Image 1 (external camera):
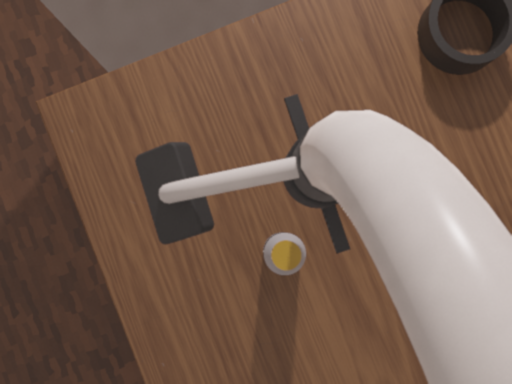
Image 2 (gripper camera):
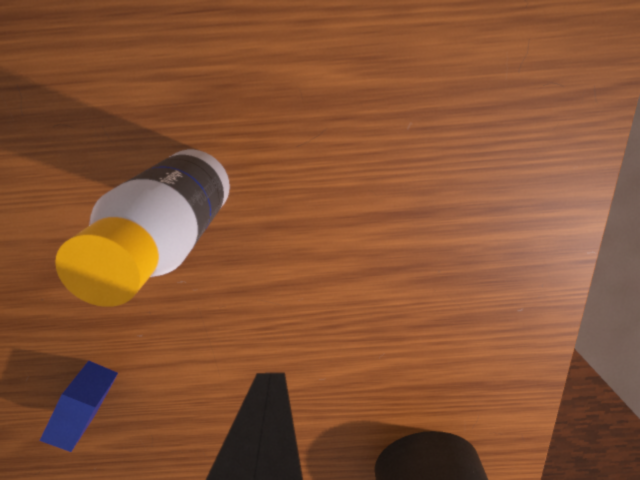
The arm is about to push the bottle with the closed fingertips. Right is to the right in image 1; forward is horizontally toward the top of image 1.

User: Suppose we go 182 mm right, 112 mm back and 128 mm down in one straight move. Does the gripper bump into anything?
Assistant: Yes.
